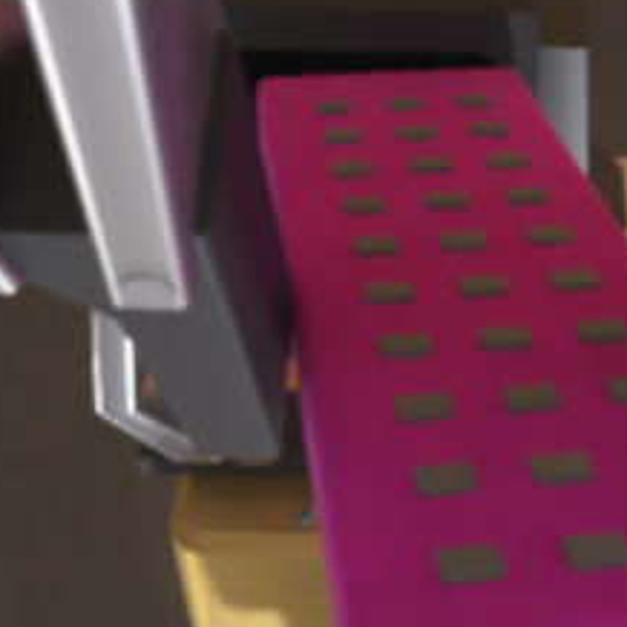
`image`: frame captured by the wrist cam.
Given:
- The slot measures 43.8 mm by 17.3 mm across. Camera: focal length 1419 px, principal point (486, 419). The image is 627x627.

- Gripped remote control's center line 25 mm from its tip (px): (412, 172)

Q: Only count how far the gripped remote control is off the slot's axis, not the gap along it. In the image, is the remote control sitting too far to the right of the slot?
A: Yes

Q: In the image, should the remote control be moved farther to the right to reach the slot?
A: No
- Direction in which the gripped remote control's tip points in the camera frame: [-0.19, -0.51, 0.84]
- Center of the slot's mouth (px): (357, 104)

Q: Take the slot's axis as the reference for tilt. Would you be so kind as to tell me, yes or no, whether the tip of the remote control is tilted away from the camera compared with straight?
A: Yes

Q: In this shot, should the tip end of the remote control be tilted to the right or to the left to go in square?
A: It should be tilted to the right.

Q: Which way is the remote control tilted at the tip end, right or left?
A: Left
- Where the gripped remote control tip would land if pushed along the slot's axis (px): (390, 105)
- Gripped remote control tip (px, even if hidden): (389, 113)

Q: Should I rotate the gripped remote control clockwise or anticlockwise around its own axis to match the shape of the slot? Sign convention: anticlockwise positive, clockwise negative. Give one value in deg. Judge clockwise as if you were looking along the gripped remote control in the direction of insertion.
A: 0
